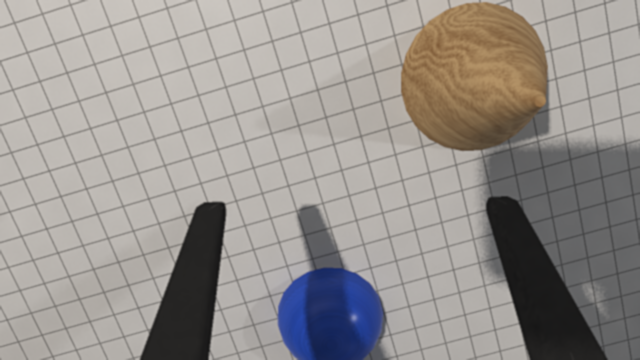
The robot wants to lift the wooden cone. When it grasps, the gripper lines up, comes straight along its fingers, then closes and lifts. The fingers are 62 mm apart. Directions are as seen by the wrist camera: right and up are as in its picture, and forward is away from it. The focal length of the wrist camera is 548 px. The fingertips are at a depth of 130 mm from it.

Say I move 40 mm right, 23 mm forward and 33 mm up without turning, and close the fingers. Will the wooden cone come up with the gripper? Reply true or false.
true

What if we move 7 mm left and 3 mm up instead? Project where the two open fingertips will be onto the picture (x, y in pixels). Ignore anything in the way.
(195, 193) and (456, 188)

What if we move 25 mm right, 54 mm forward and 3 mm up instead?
(329, 191) and (513, 188)

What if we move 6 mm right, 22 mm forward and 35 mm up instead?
(260, 79) and (482, 75)

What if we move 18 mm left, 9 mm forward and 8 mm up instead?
(162, 174) and (405, 169)
